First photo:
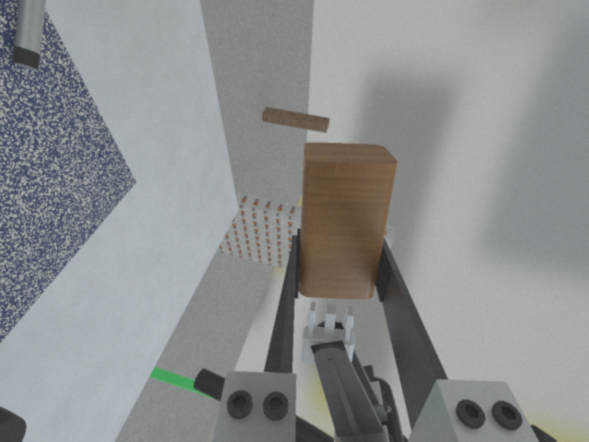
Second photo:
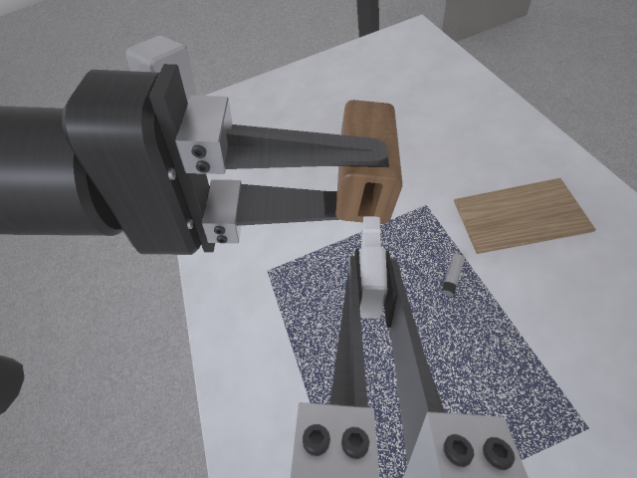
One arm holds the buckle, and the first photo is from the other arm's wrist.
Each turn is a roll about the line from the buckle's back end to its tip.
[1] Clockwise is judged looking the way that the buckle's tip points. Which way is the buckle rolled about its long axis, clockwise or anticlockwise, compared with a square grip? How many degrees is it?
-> 3° anticlockwise
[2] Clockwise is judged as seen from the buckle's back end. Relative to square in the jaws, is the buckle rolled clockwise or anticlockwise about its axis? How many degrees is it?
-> 3° anticlockwise
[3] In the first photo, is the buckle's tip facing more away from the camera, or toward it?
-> Toward
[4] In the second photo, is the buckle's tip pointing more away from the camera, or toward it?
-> Away
